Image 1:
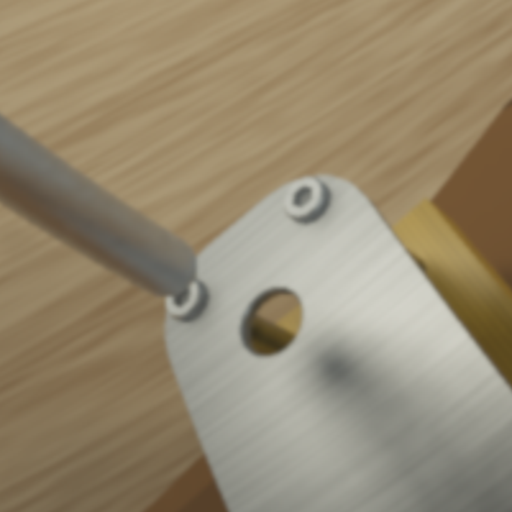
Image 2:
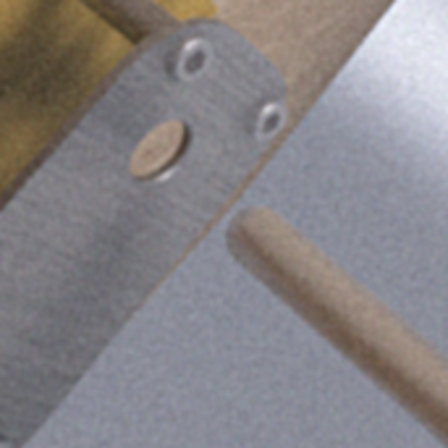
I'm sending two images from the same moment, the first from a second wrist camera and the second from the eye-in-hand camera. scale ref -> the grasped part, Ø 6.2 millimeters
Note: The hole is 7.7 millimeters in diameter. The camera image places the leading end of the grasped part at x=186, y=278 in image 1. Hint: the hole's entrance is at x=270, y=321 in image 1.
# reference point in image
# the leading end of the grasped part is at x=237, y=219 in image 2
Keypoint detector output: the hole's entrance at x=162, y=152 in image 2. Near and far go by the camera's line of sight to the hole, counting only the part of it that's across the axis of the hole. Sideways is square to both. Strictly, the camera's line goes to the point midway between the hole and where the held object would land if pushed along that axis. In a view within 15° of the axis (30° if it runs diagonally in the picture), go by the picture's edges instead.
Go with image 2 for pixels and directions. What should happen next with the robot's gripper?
It's lined up and straight, so guide it straight in.
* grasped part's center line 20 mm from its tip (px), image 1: x=25, y=177
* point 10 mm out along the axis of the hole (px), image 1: x=209, y=288
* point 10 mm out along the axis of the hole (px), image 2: x=219, y=201
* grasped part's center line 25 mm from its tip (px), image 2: x=408, y=367
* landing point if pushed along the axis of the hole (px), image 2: x=160, y=153
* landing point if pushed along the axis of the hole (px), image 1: x=270, y=323
